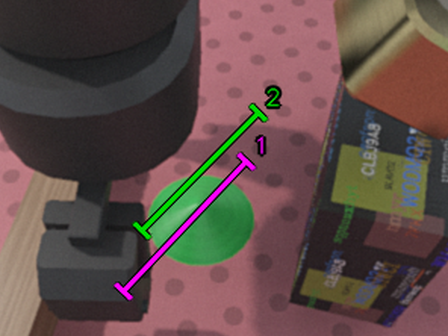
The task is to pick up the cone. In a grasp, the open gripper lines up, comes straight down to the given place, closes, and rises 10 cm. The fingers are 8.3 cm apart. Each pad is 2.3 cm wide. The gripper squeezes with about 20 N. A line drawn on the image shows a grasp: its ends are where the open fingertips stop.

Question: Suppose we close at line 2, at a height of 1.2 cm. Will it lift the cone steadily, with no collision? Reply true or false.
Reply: false
